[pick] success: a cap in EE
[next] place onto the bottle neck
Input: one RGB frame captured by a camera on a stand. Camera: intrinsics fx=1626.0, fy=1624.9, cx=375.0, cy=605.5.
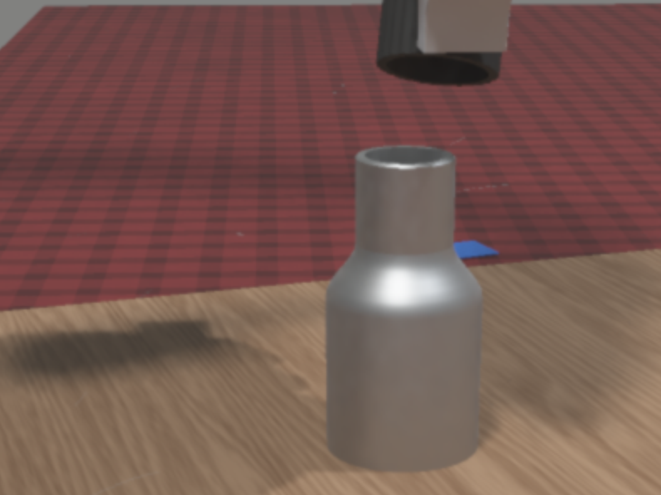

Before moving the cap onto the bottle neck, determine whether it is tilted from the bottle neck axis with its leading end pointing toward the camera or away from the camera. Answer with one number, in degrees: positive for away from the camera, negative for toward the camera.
-23
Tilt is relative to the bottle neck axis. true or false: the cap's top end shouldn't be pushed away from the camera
true
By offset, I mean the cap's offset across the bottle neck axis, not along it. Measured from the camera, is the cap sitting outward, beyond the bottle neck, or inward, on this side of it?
Outward
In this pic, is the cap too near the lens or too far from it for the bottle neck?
Too far
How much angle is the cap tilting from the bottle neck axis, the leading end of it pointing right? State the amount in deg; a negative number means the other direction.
-5
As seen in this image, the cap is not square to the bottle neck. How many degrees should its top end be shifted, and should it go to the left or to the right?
5 degrees, to the left
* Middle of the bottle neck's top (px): [405, 155]
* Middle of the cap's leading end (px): [437, 70]
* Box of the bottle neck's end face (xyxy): [357, 145, 453, 165]
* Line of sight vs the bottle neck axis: 79°
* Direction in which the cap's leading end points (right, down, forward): [-0.10, 0.99, 0.08]
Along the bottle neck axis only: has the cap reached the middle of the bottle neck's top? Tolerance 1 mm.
No
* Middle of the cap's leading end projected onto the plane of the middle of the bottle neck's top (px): [436, 141]
